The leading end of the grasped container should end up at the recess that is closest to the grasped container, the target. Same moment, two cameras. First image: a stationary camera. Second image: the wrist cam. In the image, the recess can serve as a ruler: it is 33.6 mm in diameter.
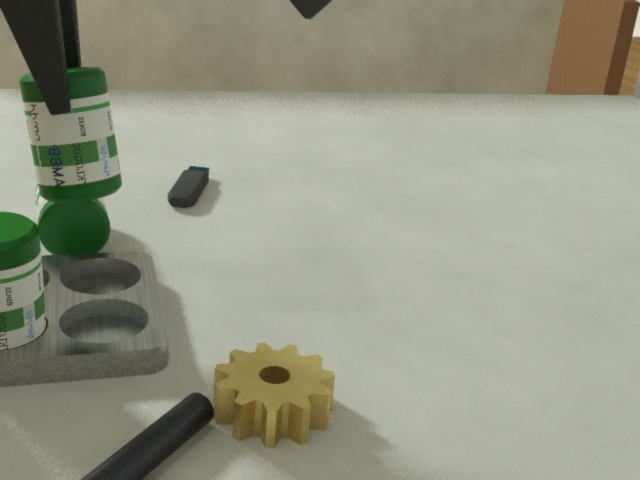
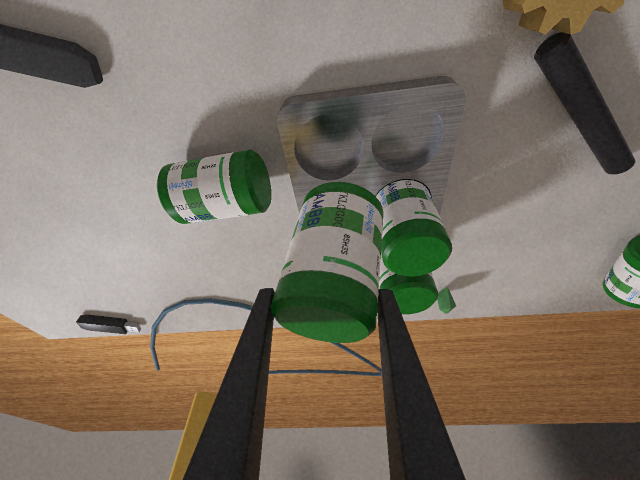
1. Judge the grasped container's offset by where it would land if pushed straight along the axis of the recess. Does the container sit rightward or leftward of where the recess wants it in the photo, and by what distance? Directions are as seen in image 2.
Rightward, 5.4 mm
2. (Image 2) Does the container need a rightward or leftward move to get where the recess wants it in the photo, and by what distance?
Leftward, 5.4 mm
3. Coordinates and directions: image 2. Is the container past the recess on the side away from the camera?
Yes
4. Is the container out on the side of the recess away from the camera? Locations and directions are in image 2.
Yes
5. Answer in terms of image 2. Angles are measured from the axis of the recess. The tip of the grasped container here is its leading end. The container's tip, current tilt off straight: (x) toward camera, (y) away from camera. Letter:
x
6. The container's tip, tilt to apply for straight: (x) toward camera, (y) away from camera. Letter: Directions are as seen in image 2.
y
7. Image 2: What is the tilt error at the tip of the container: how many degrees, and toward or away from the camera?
8° toward the camera
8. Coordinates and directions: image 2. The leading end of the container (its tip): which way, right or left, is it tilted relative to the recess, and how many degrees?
Right, 10°
